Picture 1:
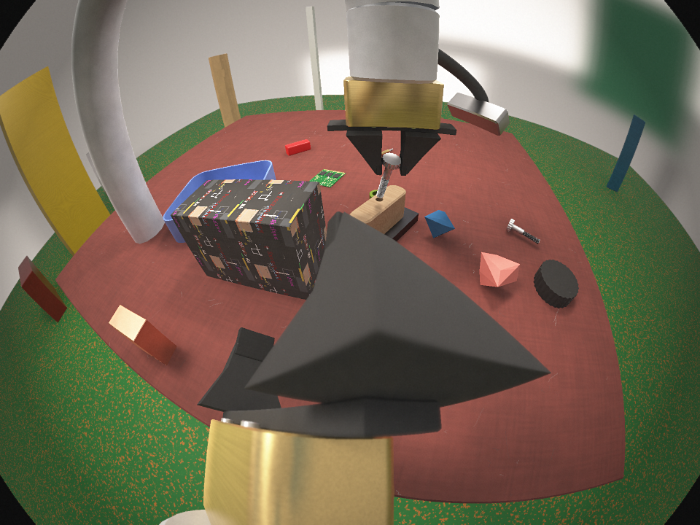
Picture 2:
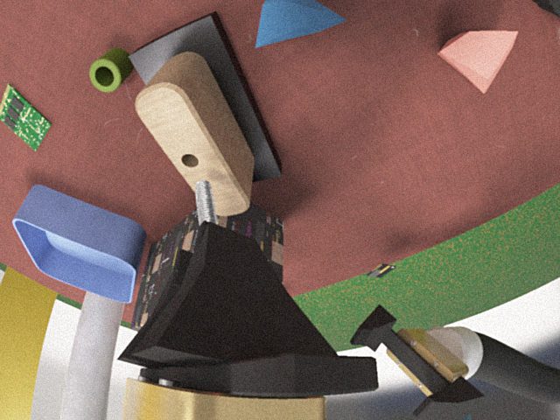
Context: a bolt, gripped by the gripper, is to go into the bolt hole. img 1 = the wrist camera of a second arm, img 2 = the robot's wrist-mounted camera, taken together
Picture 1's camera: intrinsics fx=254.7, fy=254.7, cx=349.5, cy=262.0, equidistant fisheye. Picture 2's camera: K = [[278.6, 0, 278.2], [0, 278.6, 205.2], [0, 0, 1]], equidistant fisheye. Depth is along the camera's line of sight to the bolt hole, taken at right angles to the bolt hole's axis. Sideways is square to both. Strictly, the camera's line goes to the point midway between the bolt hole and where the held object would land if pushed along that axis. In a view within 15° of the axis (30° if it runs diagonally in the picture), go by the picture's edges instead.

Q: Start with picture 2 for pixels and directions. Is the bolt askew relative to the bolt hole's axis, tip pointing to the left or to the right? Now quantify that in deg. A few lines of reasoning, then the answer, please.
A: Tip at (202, 186)
10 mm back along its center line: (205, 201)
If it were straight, that would be at (198, 202)
The difference has a component of 5.6 px to the right
At about 2.25 px/mm, that's 5.6 / 2.25 = 2.5 mm
Its rear end leans asin(2.5 / 10) = 14° that way, so its tip points to the left
So: left, 14°

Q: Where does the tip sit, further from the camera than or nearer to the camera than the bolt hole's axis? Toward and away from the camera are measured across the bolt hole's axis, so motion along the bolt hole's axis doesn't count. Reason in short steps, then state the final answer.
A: Picture 2: tip at (202, 186), bolt hole at (189, 160)
Picture 1: tip at (379, 195), bolt hole at (379, 199)
Let g be the gap along the axis, d the offset away from picture 2's camera, and s the offset to the right in picture 2
s ≈ 9.5 mm
In picture 2 it looks 9.0 mm out along the axis: 0.7 g + 0.71 d - 0.03 s = 9.0
In picture 1 it looks 0.4 mm across the axis (right is positive): -0.97 d + 0.23 s = 0.4
Solving: g = 11.4 mm, d = 1.8 mm
So: further

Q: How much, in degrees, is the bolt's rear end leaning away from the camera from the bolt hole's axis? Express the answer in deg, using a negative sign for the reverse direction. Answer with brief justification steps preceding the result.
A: Tip at (202, 186)
10 mm back along its center line: (205, 201)
If it were straight, that would be at (198, 202)
The difference has a component of 2.2 px nearer to the camera
At about 1.41 px/mm, that's 2.2 / 1.41 = 1.6 mm
Its rear end leans asin(1.6 / 10) = 9° that way, so its tip points further from the camera
So: -9
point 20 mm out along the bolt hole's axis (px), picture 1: (379, 184)
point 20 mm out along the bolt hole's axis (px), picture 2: (179, 191)
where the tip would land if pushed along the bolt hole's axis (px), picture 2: (207, 168)
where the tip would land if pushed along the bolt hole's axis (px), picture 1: (379, 204)

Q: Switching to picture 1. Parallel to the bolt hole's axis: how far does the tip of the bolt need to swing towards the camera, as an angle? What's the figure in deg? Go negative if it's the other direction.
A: +12
